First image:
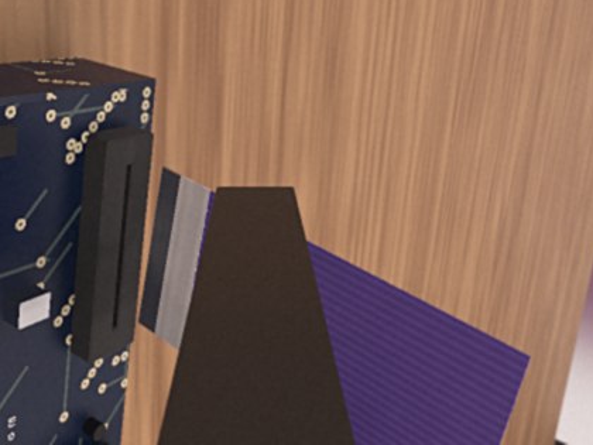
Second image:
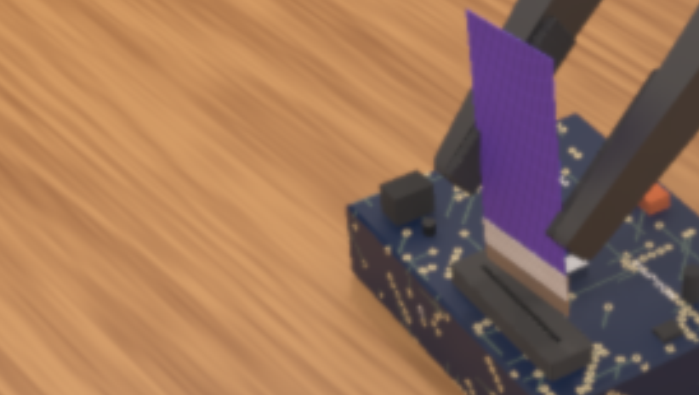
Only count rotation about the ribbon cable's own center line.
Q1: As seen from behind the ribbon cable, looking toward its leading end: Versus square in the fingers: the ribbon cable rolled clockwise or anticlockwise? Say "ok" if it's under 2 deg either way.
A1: Clockwise

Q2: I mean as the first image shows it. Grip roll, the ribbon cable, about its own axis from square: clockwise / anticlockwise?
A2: Clockwise
